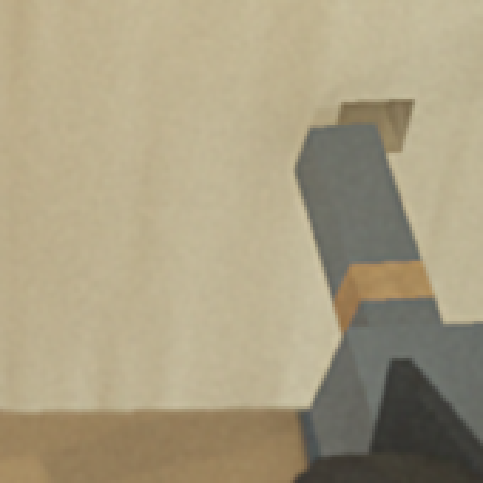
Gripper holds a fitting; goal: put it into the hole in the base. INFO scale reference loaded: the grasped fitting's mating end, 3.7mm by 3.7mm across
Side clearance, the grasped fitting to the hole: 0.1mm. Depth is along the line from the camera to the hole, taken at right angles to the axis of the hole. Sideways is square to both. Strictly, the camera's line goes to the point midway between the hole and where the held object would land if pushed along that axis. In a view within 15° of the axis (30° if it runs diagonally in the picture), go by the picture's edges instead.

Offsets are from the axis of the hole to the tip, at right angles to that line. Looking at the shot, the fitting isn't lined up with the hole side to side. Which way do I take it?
Right

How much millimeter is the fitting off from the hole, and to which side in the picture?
2 mm to the left

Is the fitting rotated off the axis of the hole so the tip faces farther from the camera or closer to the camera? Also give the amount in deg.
Closer, 11 degrees

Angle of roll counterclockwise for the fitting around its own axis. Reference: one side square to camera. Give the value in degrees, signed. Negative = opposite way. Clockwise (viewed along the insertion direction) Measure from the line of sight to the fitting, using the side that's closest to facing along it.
-23
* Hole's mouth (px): (371, 128)
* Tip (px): (333, 145)
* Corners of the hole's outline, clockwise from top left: (340, 102), (415, 98), (402, 153), (329, 156)
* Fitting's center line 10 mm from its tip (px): (379, 290)
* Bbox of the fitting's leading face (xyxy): [292, 121, 375, 167]
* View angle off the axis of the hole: 42 degrees
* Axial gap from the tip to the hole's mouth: 1 mm
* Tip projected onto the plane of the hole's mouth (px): (329, 132)
